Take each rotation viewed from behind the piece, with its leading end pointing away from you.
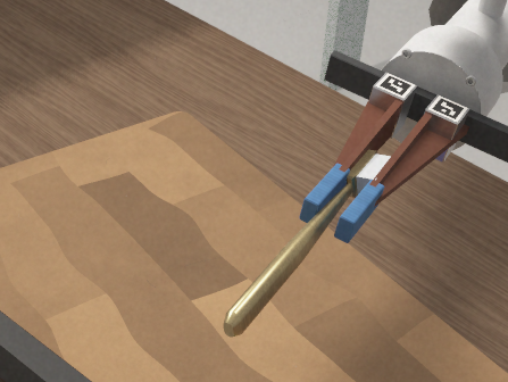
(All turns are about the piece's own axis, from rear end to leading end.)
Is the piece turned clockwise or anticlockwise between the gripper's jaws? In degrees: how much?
Clockwise, 18 degrees

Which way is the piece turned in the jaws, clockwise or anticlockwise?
Clockwise
